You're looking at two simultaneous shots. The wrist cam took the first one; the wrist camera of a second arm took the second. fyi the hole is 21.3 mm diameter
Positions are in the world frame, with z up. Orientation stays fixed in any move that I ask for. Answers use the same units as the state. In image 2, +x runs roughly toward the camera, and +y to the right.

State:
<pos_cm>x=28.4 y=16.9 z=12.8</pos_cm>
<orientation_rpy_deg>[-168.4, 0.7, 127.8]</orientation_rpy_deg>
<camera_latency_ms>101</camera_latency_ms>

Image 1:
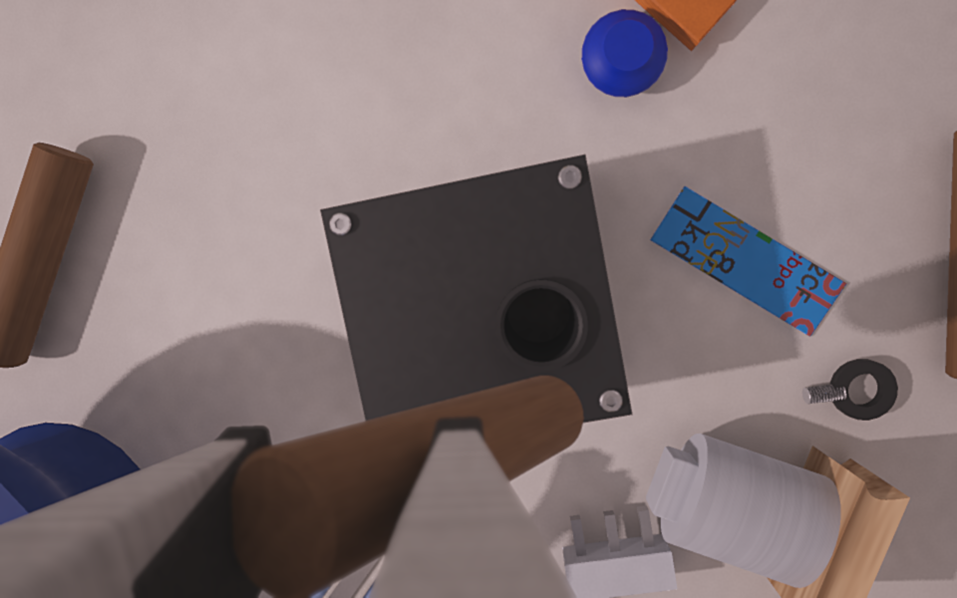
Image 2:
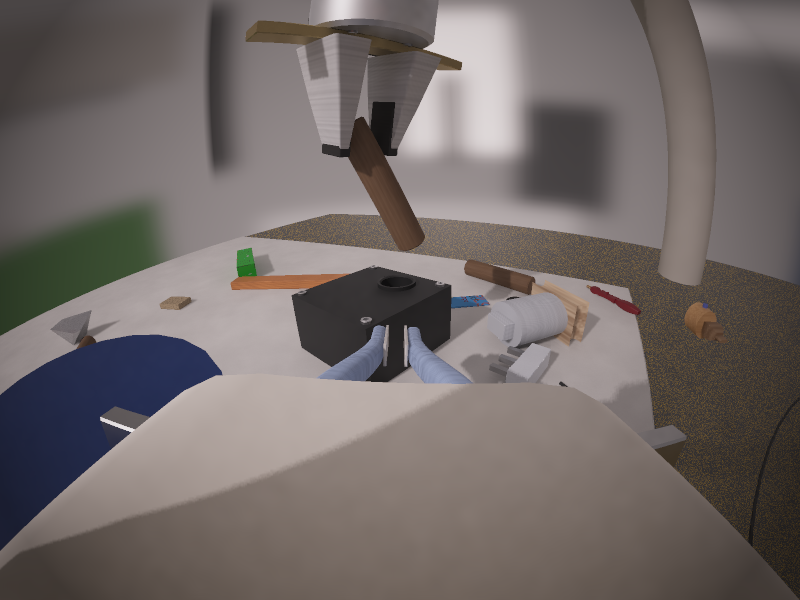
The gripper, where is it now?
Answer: x=28.4 y=16.9 z=12.8
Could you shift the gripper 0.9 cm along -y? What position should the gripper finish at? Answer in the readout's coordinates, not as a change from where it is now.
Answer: x=28.4 y=16.0 z=12.8
